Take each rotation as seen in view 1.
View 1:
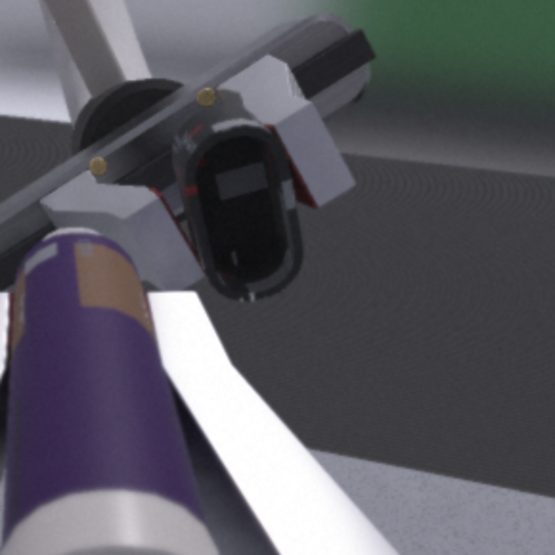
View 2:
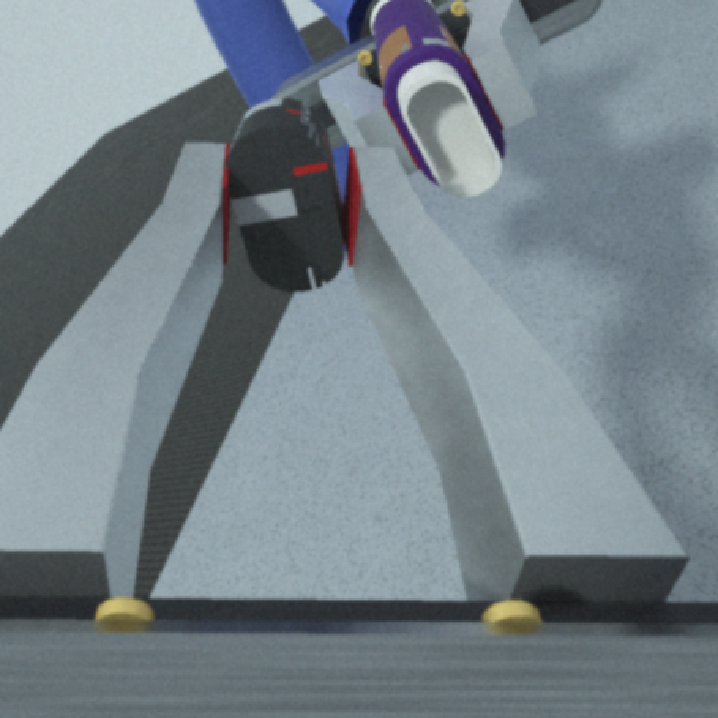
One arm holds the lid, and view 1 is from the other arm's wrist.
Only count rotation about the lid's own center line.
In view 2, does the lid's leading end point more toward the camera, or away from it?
away
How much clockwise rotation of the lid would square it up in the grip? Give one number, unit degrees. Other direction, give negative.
-15
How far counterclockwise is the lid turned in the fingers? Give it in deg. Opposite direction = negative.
-15
